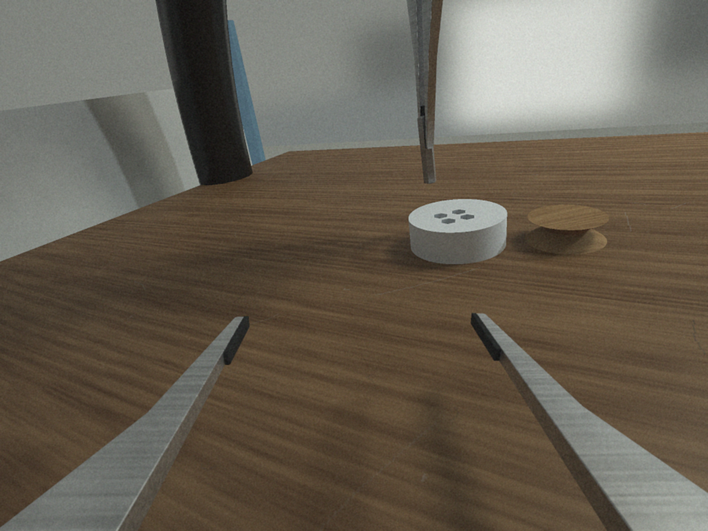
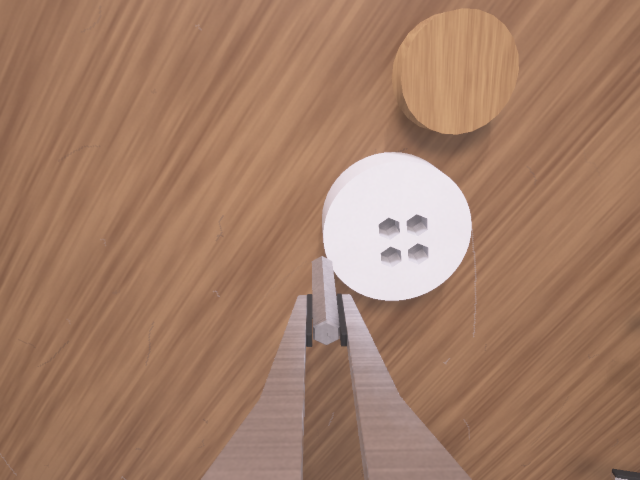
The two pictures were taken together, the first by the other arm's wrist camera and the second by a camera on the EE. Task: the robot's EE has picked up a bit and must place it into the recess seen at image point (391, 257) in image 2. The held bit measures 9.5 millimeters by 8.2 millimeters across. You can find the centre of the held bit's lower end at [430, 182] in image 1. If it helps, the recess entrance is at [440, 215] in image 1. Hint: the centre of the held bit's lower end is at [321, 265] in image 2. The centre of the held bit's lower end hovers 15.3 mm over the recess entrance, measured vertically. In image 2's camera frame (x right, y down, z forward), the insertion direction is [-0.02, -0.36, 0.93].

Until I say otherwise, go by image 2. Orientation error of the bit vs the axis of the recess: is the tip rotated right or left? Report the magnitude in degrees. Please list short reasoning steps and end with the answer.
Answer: Tip at [321, 265]
30 mm back along its center line: [324, 305]
If it were straight, that would be at [324, 302]
The difference has a component of 1.1 px left
At about 2.91 px/mm, that's 1.1 / 2.91 = 0.4 mm
Its rear end leans asin(0.4 / 30) = 1° that way, so its tip points right
So: Right, 1 deg
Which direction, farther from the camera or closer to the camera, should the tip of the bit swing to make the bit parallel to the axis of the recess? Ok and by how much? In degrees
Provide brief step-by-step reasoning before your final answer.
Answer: Tip at [321, 265]
30 mm back along its center line: [324, 305]
If it were straight, that would be at [324, 302]
The difference has a component of 3.4 px farther from the camera
At about 2.59 px/mm, that's 3.4 / 2.59 = 1.3 mm
Its rear end leans asin(1.3 / 30) = 2° that way, so its tip points closer to the camera
So: Farther, 2 deg
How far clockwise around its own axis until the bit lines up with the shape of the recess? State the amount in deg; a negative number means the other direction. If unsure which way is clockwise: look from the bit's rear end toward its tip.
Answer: -6
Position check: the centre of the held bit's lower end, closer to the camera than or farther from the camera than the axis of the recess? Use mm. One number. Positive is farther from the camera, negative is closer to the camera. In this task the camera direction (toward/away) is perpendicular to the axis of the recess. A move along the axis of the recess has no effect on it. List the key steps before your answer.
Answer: Image 2: tip at [321, 265], recess at [391, 257]
Image 1: tip at [430, 182], recess at [440, 215]
Let g be the gap along the axis, d the offset away from image 2's camera, and s the offset to the right in image 2
s ≈ -29.2 mm
In image 2 it looks -8.0 mm out along the axis: 0.43 g + 0.89 d + 0.16 s = -8.0
In image 1 it looks 24.9 mm out along the axis: 0.94 g - 0.18 d - 0.29 s = 24.9
Solving: g = 15.3 mm, d = -11.2 mm
So: -11.2
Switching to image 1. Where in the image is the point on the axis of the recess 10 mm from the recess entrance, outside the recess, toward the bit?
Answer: [439, 201]
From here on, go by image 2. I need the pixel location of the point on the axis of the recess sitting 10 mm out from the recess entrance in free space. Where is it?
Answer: [395, 266]
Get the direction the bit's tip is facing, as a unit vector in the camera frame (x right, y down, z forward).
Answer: [-0.02, -0.40, 0.92]
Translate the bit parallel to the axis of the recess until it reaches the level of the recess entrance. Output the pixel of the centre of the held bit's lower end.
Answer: [320, 251]
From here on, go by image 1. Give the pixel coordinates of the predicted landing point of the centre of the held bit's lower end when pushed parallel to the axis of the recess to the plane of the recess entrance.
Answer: [431, 202]
